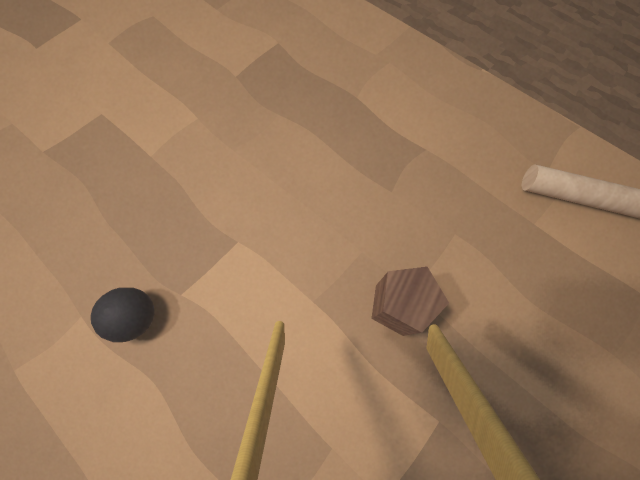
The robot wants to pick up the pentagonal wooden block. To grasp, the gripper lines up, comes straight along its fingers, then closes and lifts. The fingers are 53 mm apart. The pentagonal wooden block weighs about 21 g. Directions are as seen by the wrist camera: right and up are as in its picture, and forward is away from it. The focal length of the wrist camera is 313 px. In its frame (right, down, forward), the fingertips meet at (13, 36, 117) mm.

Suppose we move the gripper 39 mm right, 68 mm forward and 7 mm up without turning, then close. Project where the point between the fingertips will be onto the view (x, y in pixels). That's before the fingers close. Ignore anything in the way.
(409, 287)

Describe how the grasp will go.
It's held firmly, and lifts cleanly.

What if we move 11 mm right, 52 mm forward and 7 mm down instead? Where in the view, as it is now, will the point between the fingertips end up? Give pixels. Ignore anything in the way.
(364, 318)

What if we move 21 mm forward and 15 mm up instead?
(350, 285)

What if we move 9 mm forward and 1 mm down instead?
(353, 329)

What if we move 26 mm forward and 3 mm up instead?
(349, 311)

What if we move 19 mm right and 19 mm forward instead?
(395, 321)

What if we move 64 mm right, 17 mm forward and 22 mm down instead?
(499, 373)

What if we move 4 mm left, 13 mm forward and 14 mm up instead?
(342, 291)

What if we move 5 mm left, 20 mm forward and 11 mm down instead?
(339, 346)
